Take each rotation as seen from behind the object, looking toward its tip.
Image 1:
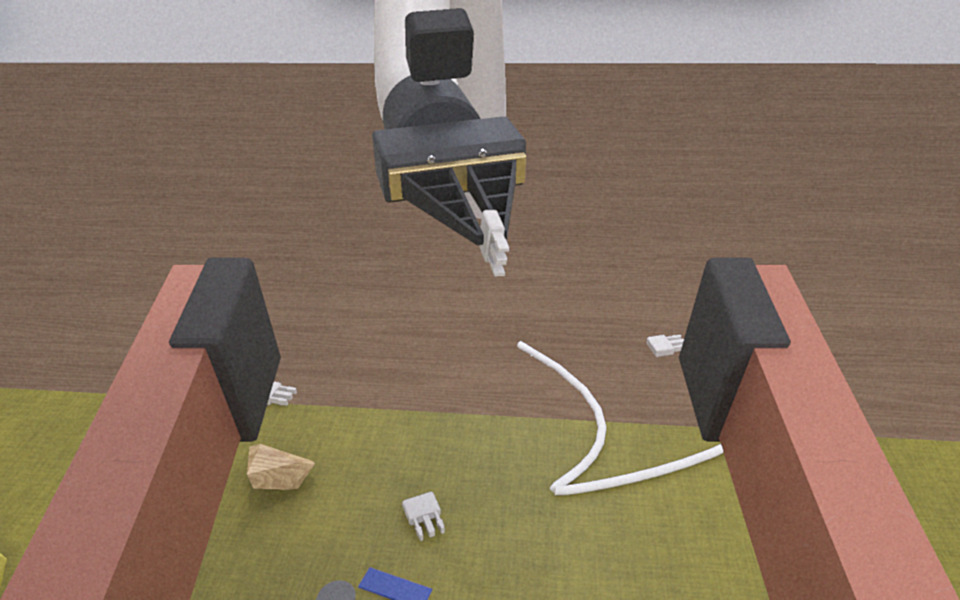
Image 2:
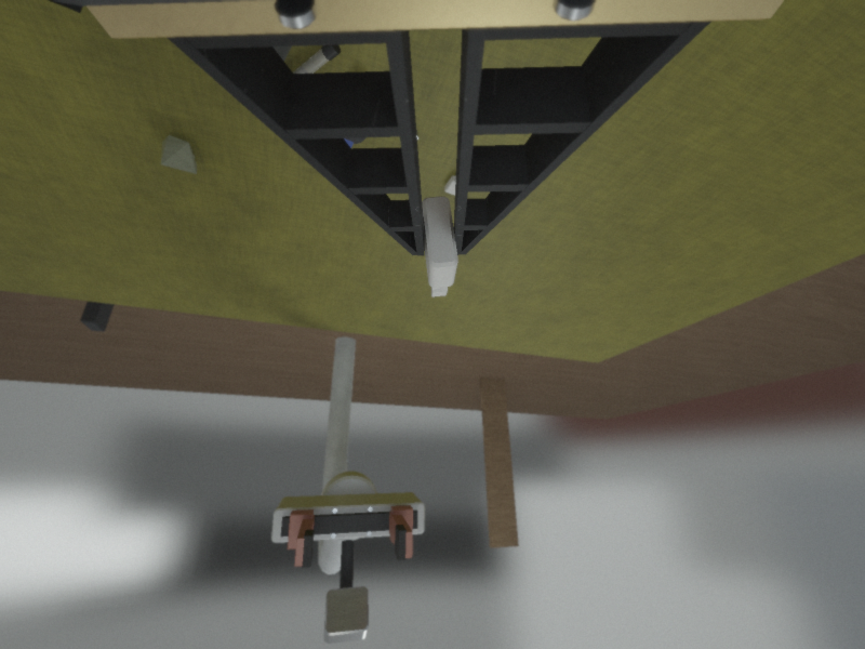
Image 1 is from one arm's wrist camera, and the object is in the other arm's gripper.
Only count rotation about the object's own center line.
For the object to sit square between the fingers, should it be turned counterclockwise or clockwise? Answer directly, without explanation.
clockwise

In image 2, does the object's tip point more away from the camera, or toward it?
away
